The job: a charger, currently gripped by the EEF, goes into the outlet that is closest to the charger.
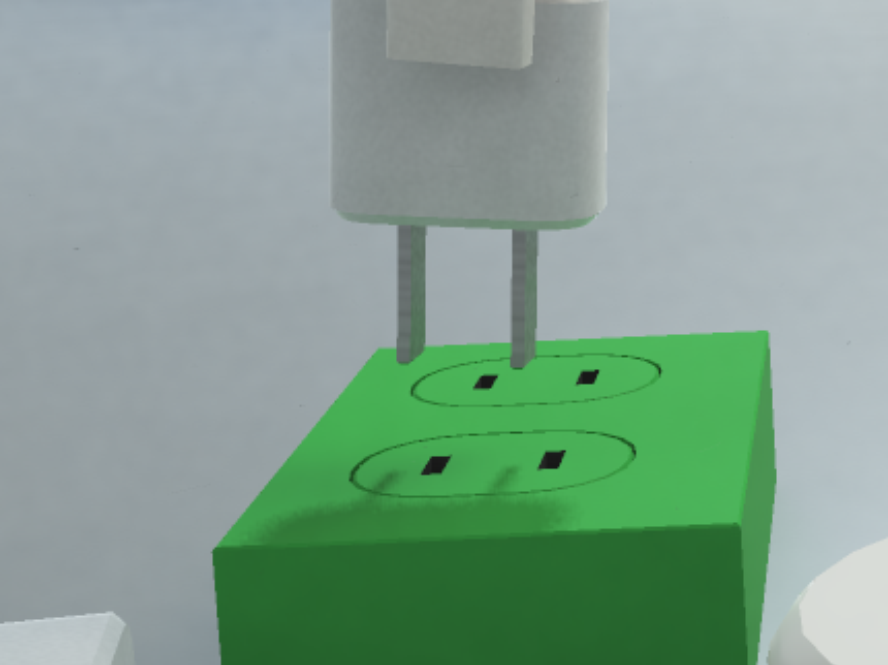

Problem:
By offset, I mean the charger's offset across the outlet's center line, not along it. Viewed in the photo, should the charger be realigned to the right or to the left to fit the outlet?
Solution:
Right
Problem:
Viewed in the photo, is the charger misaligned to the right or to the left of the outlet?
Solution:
Left
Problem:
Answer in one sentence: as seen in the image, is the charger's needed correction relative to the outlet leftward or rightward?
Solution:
Its needed correction is rightward.
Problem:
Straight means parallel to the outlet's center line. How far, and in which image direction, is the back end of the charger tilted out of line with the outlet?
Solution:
4° to the right
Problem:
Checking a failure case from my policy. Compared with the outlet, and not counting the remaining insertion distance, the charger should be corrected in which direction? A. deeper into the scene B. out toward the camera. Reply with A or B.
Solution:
B
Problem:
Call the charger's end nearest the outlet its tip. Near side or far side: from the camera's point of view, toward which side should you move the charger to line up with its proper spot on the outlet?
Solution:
Near side
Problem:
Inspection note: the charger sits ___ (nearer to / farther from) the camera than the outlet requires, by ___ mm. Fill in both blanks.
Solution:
Farther from, 5.9 mm
